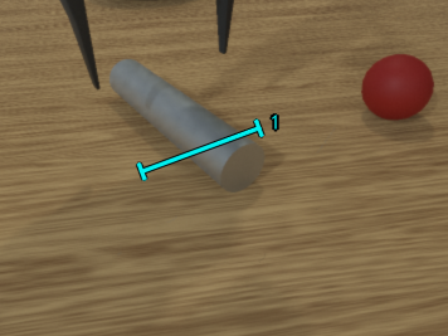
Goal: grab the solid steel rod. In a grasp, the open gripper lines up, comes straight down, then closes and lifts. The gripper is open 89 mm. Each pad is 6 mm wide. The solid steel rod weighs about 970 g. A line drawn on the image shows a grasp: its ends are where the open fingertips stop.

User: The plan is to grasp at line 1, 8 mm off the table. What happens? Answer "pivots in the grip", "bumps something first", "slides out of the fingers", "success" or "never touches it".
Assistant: pivots in the grip
